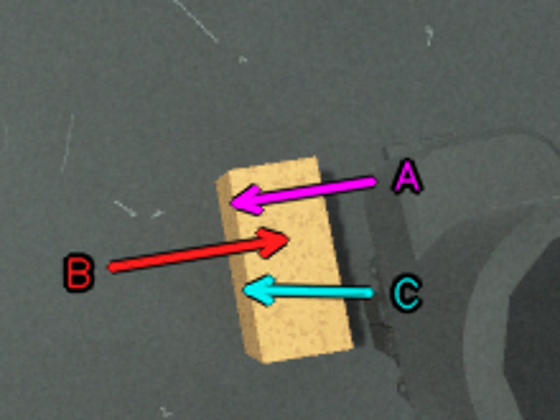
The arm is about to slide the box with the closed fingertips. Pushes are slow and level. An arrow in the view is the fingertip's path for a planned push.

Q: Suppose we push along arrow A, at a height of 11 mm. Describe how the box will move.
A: It slides, and turns counterclockwise by about 30° (seen from above).

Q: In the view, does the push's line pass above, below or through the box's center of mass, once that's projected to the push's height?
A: Above it

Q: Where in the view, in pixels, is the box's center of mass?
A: [279, 259]

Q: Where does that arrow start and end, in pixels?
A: From [372, 181] to [236, 203]
